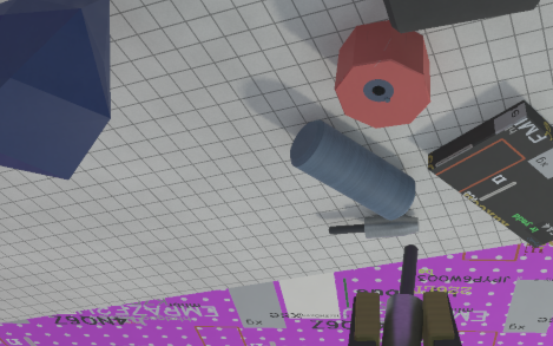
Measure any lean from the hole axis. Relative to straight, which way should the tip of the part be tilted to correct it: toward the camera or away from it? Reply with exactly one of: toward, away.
toward
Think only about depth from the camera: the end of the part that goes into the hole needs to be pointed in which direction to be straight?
Toward the camera
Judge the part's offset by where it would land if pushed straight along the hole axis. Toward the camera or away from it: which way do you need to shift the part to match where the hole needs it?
Toward
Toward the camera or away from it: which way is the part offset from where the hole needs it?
Away
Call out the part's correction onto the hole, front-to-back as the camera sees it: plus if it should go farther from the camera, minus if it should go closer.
-6 mm
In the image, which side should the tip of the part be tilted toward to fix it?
Left
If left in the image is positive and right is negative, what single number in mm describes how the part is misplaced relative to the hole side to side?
-12 mm
